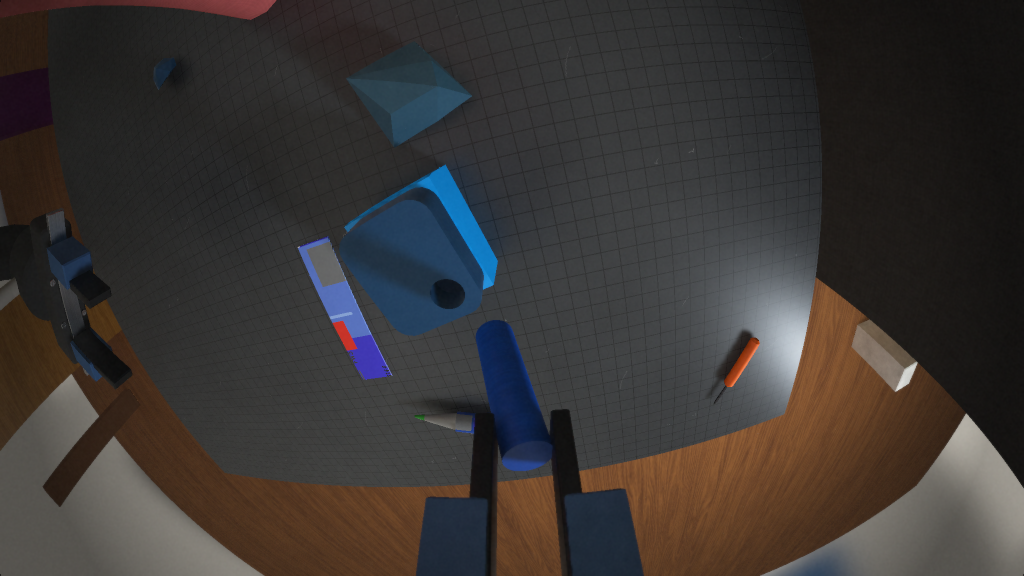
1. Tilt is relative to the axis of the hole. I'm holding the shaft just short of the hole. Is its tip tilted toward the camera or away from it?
Away from the camera.
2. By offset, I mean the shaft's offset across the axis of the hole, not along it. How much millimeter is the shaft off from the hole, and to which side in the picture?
25 mm to the right
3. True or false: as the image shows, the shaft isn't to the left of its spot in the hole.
True
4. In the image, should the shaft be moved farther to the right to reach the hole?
No
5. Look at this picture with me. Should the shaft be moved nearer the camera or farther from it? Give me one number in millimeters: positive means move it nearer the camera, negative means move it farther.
+6 mm
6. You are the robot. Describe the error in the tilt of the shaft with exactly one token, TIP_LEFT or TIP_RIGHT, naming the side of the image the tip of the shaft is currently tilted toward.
TIP_LEFT
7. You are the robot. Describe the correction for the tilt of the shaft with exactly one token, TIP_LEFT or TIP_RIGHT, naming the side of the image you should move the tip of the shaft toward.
TIP_RIGHT
